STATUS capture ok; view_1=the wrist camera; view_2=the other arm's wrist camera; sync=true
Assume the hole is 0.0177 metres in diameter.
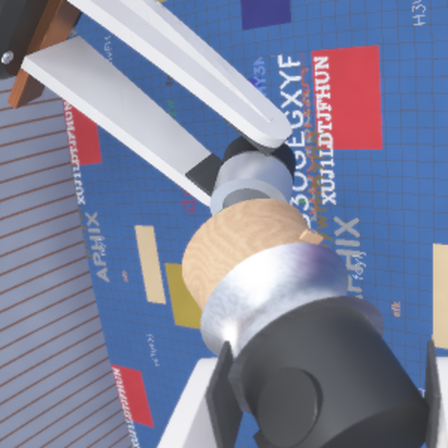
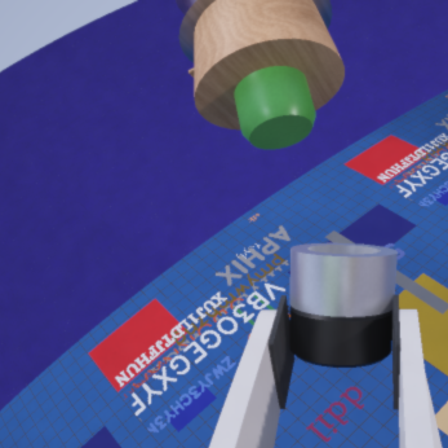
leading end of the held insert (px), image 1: [230, 226]
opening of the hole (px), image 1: [249, 209]
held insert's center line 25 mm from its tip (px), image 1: [265, 286]
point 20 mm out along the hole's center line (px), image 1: [239, 253]
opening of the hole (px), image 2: [344, 249]
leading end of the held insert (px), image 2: [281, 132]
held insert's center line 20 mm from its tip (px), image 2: [264, 64]
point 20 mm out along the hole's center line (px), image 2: [347, 166]
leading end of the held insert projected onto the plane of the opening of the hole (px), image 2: [277, 252]
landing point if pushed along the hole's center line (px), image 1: [245, 166]
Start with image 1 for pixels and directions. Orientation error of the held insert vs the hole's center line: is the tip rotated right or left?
left
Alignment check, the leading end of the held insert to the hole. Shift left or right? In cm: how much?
0.4 cm right
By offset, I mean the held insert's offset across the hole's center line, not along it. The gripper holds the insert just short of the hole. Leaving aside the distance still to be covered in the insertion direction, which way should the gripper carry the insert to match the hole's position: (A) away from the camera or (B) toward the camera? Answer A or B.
A
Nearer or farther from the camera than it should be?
nearer
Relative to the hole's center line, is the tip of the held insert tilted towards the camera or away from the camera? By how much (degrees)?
10° away
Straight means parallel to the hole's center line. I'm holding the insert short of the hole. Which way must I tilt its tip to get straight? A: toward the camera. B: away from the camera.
A
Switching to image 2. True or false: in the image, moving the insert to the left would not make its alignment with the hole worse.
False
